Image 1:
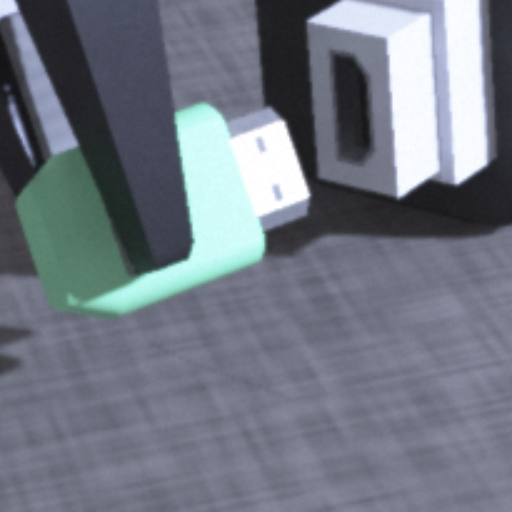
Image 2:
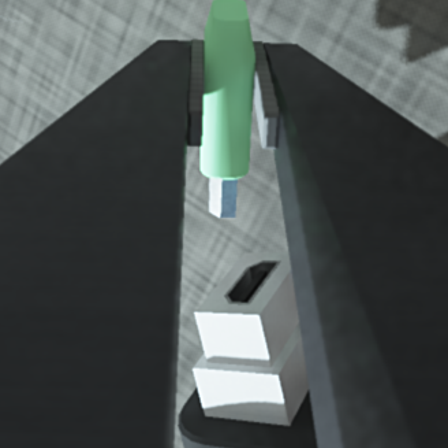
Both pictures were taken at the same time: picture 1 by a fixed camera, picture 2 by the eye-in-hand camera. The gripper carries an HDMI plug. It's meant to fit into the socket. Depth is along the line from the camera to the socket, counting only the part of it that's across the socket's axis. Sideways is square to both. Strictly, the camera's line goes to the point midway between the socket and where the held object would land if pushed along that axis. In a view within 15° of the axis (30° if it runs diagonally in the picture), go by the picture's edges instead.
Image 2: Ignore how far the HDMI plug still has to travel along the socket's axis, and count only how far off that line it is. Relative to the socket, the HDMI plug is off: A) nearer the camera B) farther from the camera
B

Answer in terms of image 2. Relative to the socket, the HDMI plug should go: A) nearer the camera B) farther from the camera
A

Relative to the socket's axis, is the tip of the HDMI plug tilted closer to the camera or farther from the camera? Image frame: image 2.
Farther

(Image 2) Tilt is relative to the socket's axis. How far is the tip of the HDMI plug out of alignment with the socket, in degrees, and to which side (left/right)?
14 degrees, left

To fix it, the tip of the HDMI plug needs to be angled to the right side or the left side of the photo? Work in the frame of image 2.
It needs to be angled to the right side.

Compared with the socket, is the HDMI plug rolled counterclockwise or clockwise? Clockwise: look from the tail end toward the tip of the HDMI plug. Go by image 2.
Counterclockwise

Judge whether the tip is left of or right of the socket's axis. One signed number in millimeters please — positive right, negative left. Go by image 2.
-1.7

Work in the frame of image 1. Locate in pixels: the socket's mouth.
(352, 109)

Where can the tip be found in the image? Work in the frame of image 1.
(288, 160)

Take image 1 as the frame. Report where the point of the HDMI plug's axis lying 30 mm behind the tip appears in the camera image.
(83, 236)

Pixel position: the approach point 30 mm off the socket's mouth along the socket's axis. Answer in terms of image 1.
(208, 199)

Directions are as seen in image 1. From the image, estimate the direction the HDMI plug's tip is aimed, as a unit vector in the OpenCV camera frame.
[0.80, -0.25, 0.54]

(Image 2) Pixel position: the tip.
(221, 199)

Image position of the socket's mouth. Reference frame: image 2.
(250, 281)

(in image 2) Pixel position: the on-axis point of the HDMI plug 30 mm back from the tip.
(228, 41)

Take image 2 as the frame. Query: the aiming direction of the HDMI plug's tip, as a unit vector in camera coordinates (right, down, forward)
[-0.03, 0.94, 0.33]

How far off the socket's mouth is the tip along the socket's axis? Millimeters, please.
16.5 mm

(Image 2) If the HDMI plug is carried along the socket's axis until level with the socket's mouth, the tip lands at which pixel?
(241, 281)

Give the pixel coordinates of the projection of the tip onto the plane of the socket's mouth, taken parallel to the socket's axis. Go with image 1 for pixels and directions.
(365, 112)

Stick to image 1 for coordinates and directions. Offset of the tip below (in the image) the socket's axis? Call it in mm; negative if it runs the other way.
1.1

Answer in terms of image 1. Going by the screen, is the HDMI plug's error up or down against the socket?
The error is down on the screen.
